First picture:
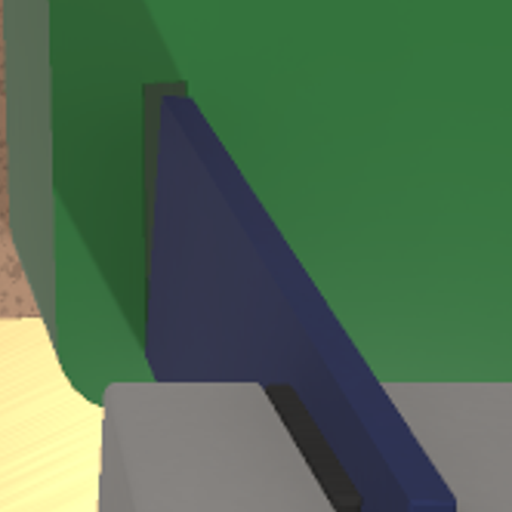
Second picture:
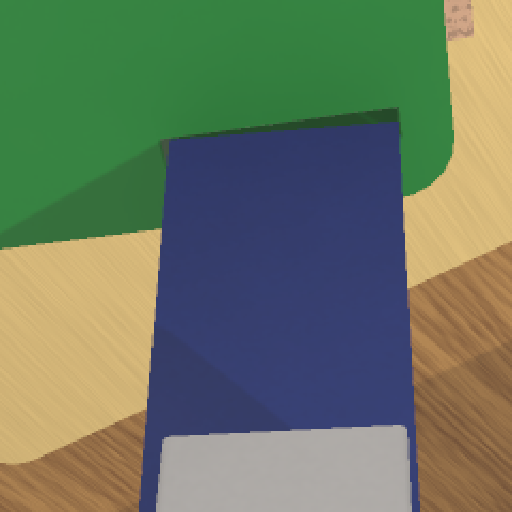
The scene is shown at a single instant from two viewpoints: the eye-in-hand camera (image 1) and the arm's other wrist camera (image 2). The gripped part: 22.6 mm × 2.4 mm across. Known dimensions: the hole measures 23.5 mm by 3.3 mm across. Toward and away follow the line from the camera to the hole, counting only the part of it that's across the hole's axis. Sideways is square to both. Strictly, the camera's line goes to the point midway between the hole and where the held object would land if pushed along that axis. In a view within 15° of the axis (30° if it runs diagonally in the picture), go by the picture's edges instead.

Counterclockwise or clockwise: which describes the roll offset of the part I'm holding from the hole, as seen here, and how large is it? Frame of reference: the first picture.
Clockwise, 3.9°.
